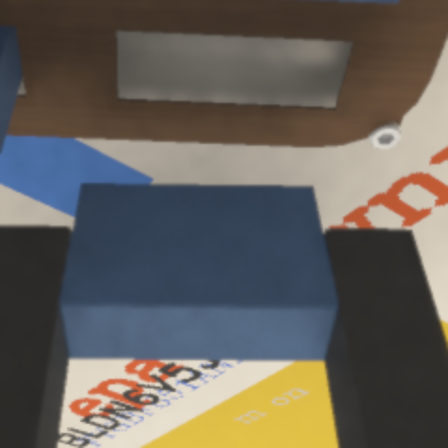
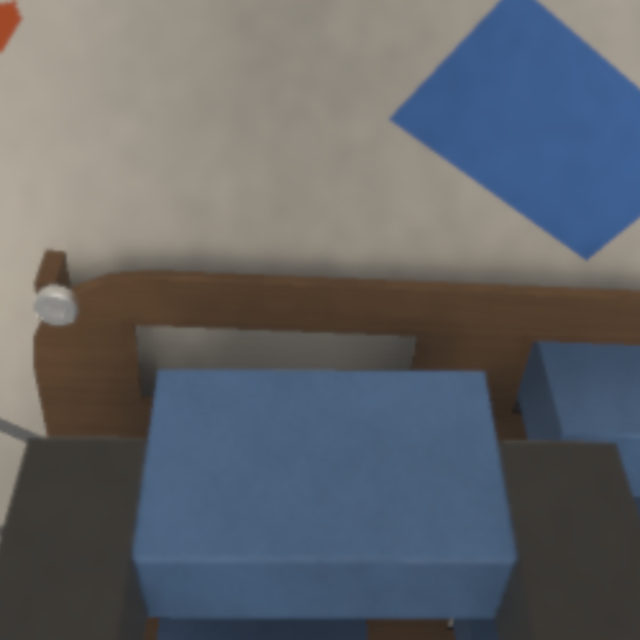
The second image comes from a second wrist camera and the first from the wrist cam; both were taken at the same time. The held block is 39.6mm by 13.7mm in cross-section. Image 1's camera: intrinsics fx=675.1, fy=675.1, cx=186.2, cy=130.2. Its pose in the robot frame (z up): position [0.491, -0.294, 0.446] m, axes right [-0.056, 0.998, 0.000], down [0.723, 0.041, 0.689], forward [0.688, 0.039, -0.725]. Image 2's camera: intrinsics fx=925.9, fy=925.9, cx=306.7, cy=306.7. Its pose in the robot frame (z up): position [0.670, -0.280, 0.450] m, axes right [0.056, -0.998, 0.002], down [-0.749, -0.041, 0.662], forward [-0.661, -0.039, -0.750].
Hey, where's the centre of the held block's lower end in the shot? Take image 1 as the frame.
[196, 211]
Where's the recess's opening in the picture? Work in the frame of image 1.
[232, 75]
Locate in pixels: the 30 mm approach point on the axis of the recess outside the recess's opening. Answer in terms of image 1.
[241, 200]
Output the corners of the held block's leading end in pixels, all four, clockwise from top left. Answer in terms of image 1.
[81, 181], [313, 184], [303, 238], [87, 236]
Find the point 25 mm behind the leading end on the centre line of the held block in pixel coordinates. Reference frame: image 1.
[198, 331]
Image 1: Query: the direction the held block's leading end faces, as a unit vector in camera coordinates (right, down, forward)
[0.00, -0.62, 0.78]
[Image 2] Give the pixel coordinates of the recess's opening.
[274, 373]
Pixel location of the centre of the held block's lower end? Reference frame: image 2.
[320, 402]
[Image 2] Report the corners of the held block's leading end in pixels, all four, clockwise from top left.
[158, 367], [483, 369], [468, 435], [169, 433]
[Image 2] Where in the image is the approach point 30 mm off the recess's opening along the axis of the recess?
[269, 538]
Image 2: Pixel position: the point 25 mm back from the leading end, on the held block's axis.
[323, 586]
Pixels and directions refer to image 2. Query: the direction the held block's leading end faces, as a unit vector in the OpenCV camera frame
[0.00, -0.73, 0.69]
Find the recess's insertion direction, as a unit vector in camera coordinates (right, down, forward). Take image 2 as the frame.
[0.00, -0.66, 0.75]
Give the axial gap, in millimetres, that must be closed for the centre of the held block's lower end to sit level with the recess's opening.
19.9 mm
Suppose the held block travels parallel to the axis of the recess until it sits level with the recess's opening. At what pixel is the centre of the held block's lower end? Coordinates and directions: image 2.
[318, 300]
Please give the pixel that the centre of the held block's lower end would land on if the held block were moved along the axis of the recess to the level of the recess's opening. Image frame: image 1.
[195, 133]
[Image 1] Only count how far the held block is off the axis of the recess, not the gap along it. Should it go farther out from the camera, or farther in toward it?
Farther in toward the camera, 14.4 mm.
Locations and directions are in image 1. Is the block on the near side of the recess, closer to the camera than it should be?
No
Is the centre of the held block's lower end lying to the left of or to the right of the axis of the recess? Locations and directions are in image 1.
Left
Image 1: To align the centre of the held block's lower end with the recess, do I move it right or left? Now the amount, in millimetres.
Right, 7.5 mm
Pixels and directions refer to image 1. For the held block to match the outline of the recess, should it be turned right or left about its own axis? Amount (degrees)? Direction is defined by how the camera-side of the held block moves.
Right, 2°
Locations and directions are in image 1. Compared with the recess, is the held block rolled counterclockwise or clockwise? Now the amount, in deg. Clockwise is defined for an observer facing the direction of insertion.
Counterclockwise, 2°
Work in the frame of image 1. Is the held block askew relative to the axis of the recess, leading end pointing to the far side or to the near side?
Far side
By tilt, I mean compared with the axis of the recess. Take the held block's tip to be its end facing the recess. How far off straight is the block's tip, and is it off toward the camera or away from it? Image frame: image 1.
5°, away from the camera
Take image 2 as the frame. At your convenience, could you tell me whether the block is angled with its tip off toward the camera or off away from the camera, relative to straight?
Toward
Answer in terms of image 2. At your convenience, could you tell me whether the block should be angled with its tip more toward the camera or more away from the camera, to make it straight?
Away
